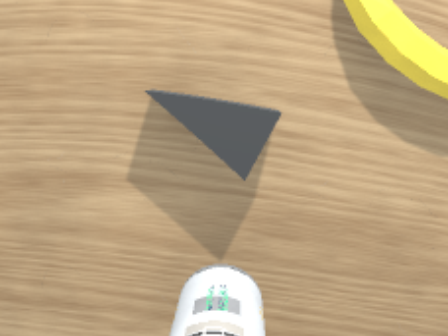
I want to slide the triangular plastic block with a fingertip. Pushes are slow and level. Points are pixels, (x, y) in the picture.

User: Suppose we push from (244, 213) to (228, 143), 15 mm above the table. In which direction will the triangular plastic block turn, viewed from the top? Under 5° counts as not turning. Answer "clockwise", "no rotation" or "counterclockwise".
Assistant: counterclockwise
